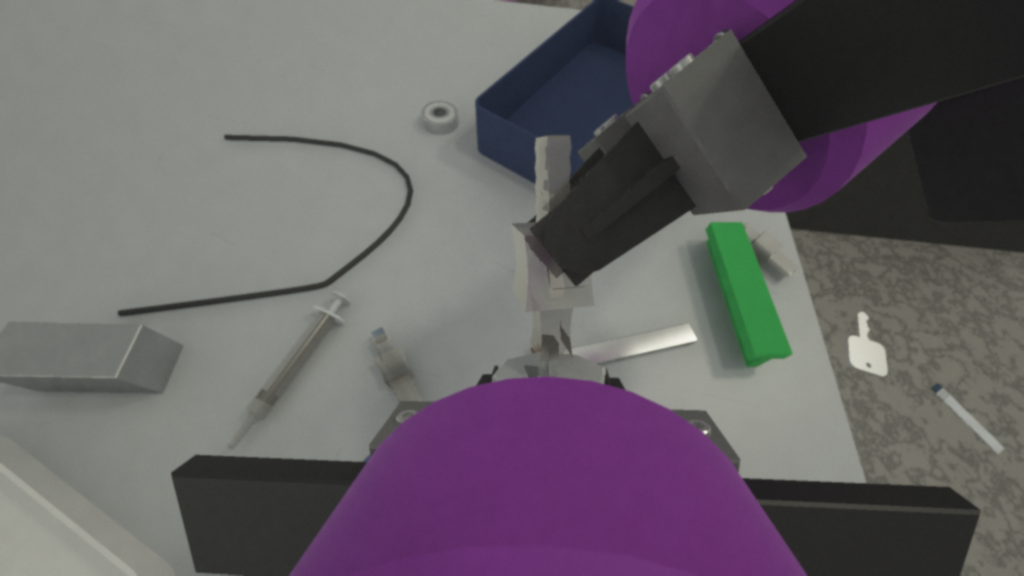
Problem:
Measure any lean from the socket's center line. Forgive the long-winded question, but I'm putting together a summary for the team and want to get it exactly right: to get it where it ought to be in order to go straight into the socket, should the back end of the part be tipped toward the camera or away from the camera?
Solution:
Away
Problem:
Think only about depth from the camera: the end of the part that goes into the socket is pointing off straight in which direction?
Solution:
Away from the camera
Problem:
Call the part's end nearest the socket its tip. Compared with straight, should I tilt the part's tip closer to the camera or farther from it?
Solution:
Closer to the camera.
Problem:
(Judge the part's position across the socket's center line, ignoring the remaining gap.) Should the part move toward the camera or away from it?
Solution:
away
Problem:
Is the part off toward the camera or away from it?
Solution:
toward
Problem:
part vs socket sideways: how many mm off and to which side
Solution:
5 mm, right
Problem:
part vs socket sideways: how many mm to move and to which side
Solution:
5 mm, left
